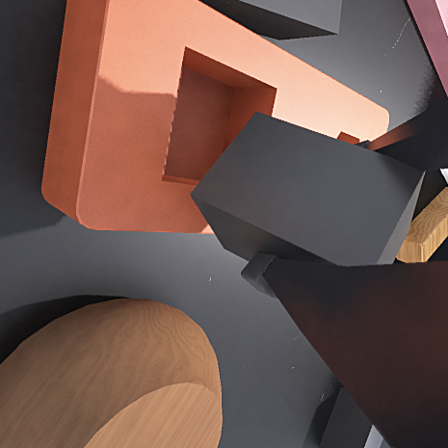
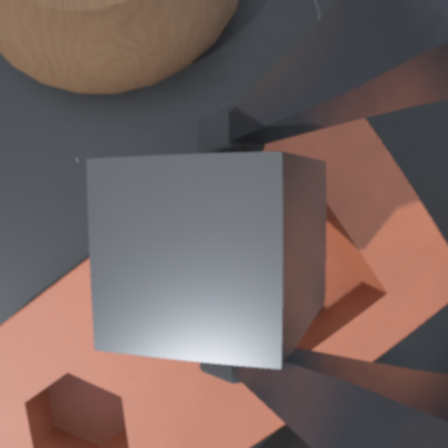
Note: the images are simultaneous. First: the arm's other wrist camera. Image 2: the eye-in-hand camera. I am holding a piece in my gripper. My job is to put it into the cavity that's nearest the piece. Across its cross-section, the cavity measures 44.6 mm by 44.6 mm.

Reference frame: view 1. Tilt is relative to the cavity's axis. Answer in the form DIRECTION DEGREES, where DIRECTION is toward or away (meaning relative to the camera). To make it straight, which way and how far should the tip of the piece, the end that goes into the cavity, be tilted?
away 18

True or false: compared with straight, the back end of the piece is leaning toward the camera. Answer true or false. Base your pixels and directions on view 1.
false

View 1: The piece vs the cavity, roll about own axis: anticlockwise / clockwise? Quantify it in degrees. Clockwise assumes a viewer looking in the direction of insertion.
36° clockwise

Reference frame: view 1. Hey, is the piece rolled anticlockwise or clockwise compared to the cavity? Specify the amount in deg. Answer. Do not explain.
36° clockwise

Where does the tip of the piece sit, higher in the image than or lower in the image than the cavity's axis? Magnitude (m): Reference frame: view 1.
0.018 m lower

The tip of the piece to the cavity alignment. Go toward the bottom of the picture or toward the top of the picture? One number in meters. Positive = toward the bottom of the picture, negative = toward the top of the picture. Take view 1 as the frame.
-0.018
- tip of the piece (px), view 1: (238, 184)
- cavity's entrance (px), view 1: (225, 130)
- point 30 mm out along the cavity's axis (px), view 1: (282, 137)
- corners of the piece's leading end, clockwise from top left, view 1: (256, 111), (274, 177), (223, 248), (189, 194)
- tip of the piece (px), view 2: (258, 230)
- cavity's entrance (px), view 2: (289, 278)
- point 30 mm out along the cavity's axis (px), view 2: (308, 292)
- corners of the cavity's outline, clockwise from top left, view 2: (185, 262), (306, 174), (387, 293), (271, 378)
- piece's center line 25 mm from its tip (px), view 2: (232, 240)
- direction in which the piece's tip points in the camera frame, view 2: [0.36, -0.13, 0.92]
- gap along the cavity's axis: 0.014 m
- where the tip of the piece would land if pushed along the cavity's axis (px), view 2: (254, 228)
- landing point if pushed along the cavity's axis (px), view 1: (216, 178)

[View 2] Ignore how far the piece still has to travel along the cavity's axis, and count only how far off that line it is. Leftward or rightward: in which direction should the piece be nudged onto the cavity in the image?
Rightward

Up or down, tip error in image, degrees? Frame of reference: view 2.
Up 3°
